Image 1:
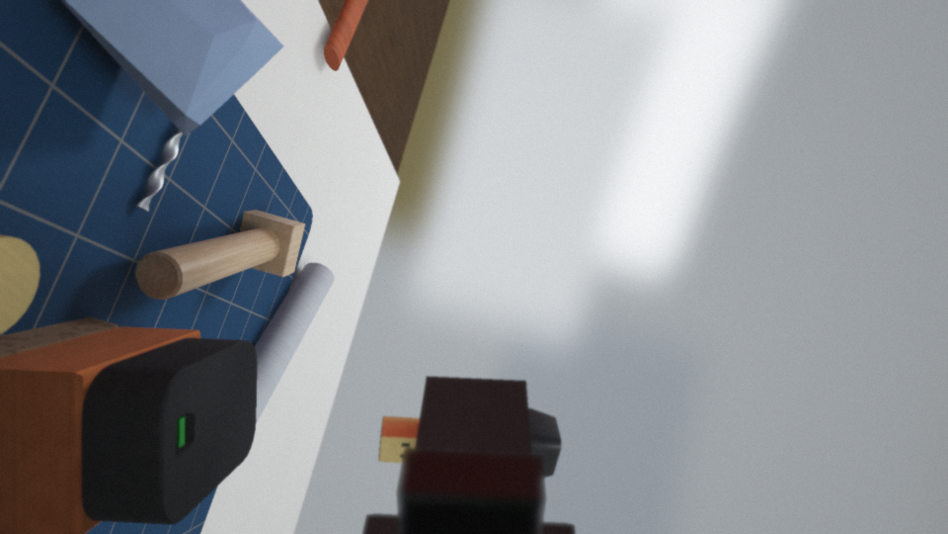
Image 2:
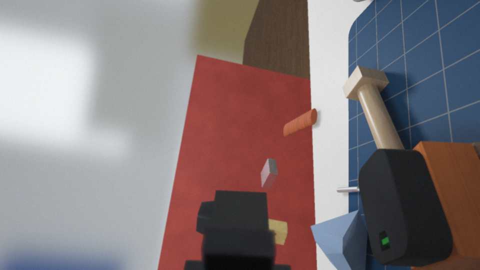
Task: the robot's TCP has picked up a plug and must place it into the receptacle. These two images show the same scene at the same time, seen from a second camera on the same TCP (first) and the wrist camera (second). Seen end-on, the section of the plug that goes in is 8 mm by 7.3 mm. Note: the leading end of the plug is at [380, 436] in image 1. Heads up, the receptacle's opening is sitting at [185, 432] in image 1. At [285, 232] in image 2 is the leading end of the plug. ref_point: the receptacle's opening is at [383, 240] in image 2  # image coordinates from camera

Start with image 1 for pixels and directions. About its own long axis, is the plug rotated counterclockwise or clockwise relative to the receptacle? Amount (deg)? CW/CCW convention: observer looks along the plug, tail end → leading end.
counterclockwise, 26.3 degrees
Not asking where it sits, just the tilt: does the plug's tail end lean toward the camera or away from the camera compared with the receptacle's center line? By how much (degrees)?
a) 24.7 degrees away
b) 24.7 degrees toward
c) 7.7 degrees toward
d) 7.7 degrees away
d
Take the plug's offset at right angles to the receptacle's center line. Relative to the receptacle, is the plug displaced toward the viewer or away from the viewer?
Away from the viewer
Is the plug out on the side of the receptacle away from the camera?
Yes
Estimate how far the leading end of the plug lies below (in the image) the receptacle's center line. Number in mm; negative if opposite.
-1.0
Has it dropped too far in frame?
No
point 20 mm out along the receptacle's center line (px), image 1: [274, 436]
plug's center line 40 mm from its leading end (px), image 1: [552, 445]
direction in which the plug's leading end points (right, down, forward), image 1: [-0.99, -0.09, -0.11]
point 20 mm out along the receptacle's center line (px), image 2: [338, 238]
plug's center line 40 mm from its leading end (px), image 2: [199, 216]
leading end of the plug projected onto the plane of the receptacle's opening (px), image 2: [382, 237]
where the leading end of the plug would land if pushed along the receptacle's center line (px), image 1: [189, 427]
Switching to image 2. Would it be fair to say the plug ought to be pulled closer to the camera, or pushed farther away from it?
pulled
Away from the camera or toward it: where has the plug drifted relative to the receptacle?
Away from it
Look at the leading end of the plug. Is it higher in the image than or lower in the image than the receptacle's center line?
higher
